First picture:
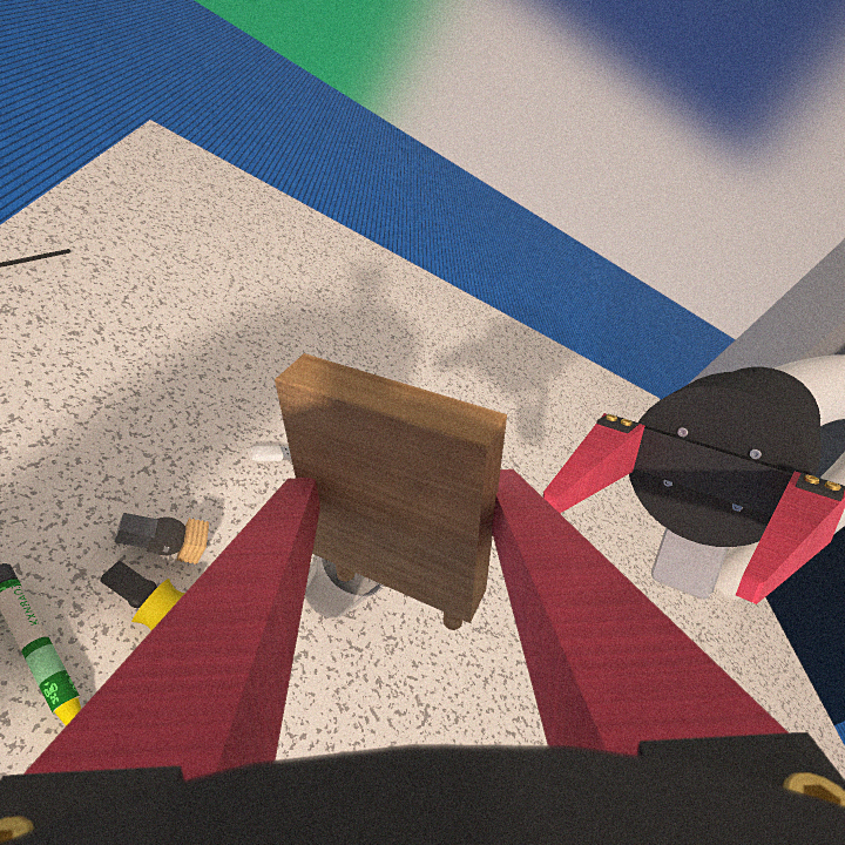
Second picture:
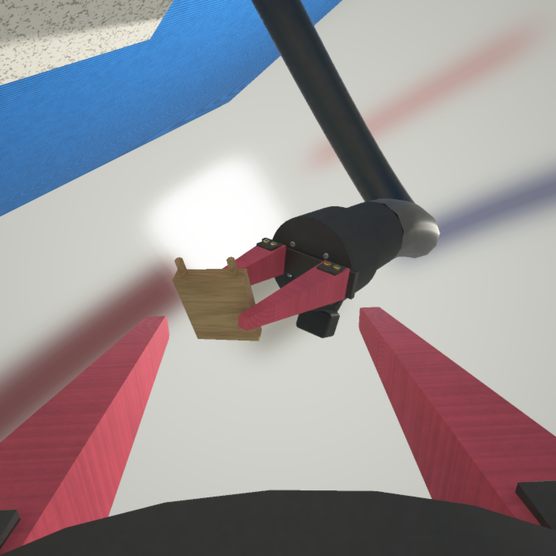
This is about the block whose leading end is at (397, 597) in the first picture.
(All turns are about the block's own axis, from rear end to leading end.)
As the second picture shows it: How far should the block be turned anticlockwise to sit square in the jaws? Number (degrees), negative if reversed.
-30
